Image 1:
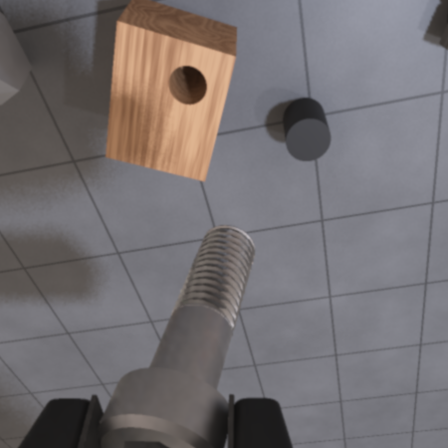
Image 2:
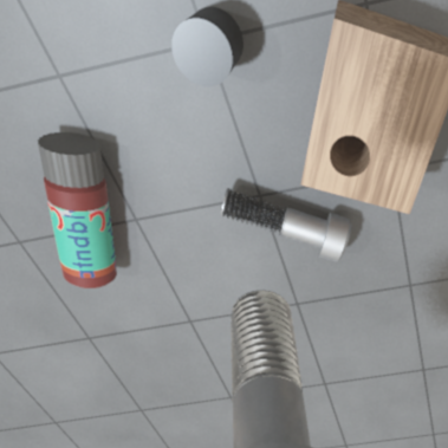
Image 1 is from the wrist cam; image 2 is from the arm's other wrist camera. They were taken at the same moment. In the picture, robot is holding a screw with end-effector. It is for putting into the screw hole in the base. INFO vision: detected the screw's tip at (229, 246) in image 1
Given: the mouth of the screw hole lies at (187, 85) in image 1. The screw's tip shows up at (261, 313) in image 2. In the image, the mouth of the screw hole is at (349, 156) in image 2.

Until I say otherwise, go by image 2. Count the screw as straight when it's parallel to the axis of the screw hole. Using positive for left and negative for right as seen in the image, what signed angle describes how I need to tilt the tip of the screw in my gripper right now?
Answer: -11°
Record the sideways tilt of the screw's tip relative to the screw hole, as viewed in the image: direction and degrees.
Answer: Left, 11°
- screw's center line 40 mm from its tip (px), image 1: (176, 396)
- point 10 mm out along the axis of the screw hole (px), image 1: (185, 96)
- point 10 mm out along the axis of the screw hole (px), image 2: (349, 168)
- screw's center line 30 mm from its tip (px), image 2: (270, 424)
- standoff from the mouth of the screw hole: 88.5 mm
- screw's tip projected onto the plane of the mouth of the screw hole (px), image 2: (299, 151)
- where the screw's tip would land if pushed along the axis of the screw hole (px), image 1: (235, 90)
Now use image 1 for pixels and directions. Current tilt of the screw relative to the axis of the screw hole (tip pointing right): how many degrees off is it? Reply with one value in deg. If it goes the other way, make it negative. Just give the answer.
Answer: 11
